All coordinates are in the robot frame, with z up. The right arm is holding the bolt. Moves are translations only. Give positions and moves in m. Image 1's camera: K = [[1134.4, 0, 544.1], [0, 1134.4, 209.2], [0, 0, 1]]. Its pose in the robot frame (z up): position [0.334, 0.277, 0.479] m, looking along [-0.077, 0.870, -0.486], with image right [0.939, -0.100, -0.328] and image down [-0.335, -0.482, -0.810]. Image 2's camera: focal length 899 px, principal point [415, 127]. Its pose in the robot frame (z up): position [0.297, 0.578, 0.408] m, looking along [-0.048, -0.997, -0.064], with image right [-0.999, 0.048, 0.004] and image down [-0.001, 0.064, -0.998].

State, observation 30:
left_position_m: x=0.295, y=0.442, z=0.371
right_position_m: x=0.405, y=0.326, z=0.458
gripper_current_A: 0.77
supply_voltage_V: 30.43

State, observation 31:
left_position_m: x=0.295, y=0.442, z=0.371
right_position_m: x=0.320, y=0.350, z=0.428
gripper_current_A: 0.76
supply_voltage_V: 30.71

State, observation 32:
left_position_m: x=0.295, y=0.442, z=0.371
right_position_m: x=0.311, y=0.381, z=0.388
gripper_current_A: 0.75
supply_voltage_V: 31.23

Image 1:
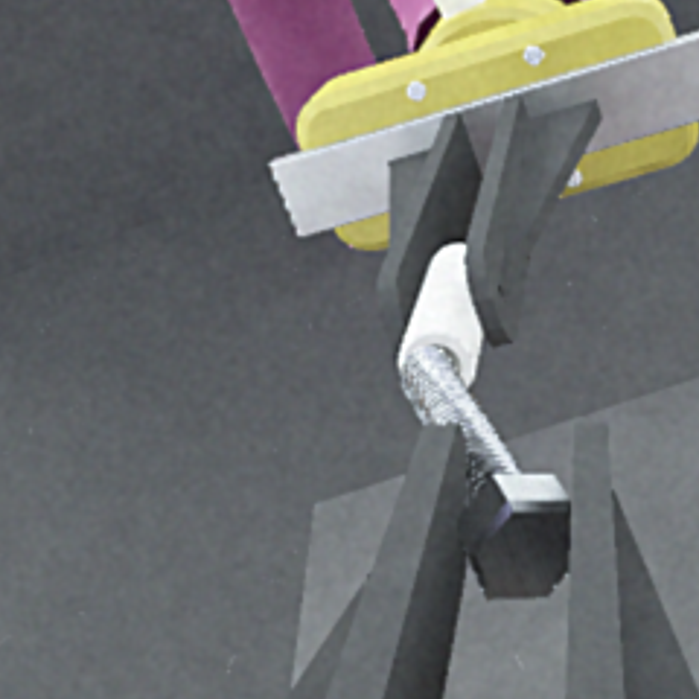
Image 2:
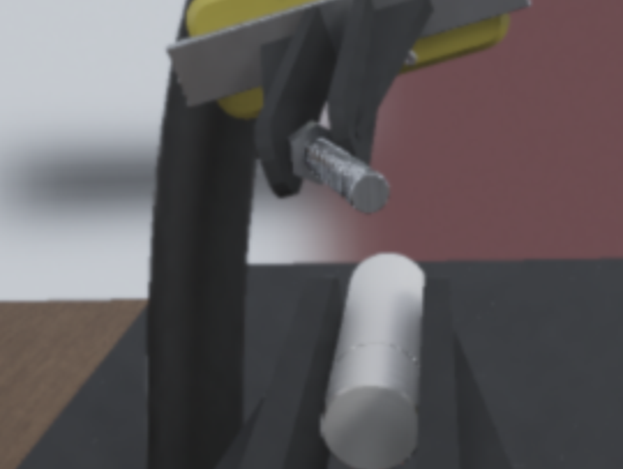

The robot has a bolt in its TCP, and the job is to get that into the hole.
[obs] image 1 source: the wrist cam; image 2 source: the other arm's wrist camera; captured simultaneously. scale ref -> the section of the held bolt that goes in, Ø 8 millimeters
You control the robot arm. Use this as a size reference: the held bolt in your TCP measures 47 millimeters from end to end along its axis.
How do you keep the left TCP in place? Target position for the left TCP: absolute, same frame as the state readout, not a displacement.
x=0.295, y=0.442, z=0.371

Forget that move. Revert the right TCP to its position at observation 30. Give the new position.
x=0.405, y=0.326, z=0.458
